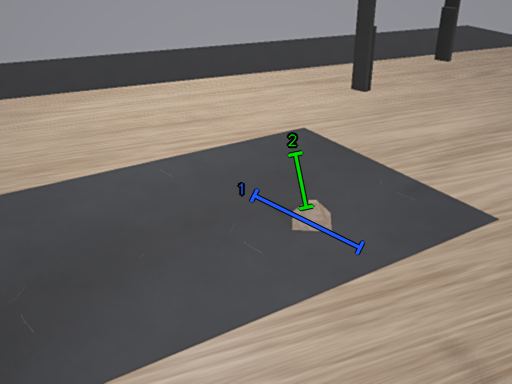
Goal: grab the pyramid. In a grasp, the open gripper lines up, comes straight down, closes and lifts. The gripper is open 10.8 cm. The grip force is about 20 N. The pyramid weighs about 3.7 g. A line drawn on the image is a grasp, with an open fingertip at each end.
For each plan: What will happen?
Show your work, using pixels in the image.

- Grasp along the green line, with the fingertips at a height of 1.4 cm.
Open fingertips: (295, 154) and (306, 207)
Way in: a finger hits the pyramid at (313, 205).
Answer: A finger hits the pyramid on the way in.
